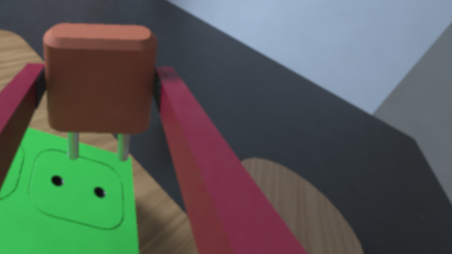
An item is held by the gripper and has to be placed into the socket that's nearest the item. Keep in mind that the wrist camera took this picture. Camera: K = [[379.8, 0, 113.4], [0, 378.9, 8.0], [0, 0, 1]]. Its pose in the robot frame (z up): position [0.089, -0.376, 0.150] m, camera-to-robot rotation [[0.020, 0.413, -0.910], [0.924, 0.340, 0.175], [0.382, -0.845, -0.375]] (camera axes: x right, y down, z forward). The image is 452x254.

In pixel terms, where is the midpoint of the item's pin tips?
[98, 157]
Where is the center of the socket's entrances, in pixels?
[78, 186]
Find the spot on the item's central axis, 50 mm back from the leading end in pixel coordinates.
[100, 45]
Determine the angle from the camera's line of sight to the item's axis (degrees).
44°
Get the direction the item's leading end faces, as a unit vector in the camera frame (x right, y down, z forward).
[-0.03, 0.91, 0.41]
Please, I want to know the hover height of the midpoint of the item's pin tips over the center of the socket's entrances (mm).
23.0 mm
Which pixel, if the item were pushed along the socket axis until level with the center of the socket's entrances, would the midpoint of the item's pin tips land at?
[77, 196]
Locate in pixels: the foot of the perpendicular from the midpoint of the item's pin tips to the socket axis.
[98, 148]
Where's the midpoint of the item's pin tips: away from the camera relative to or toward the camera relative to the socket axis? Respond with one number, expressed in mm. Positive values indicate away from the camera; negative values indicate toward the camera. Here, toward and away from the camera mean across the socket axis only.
-4.7
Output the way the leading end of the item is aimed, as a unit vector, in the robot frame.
[0.00, 0.35, -0.94]
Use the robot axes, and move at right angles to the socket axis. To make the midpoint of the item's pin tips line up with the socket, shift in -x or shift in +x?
-x
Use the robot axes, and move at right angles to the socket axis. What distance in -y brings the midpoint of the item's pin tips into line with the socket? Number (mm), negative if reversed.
-0.2
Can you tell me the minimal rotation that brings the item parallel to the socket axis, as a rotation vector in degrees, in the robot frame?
[-21, 0, 0]
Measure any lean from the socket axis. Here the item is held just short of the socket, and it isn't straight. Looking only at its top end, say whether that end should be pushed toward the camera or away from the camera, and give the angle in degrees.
Away from the camera, 7°
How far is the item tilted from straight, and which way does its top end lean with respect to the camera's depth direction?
7 degrees, top end toward the camera
